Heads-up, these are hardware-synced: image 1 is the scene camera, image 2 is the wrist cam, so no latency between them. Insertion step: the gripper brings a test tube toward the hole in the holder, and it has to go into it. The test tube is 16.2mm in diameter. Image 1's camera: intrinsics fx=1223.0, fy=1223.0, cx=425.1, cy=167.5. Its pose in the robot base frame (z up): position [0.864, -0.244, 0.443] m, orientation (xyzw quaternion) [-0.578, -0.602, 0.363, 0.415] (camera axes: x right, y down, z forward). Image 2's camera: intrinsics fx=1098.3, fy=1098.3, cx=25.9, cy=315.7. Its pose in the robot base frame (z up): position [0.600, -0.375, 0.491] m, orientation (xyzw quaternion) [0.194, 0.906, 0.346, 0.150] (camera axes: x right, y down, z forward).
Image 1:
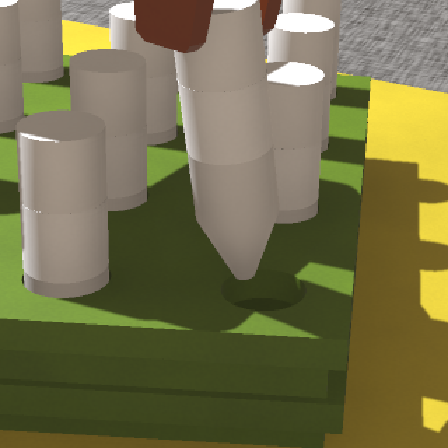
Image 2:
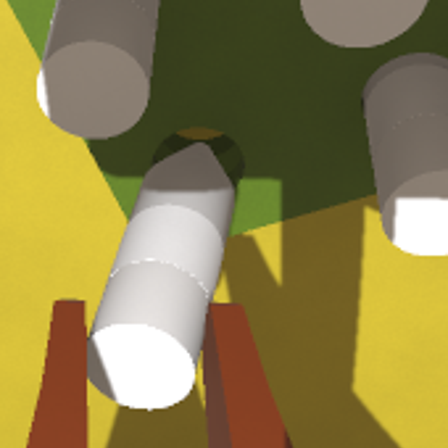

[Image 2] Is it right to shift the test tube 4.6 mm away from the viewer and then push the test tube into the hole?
No. Swing the test tube's back end 7.3° to the right and 3.4° away from the viewer, pivoting on its tip. Then make that move, and slide it straight in.
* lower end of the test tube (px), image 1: [244, 274]
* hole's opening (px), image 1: [263, 289]
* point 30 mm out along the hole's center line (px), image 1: [268, 151]
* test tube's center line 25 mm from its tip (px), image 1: [232, 164]
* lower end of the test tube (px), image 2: [200, 152]
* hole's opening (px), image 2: [197, 166]
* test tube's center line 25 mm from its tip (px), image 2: [177, 231]
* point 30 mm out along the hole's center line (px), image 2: [193, 273]
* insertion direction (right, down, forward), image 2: [0.14, -0.68, 0.72]
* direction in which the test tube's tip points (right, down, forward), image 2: [0.27, -0.63, 0.73]
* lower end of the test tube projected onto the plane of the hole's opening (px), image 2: [200, 146]
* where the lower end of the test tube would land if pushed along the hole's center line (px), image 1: [244, 283]
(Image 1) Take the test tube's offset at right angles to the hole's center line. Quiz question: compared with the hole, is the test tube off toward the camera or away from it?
Away from it
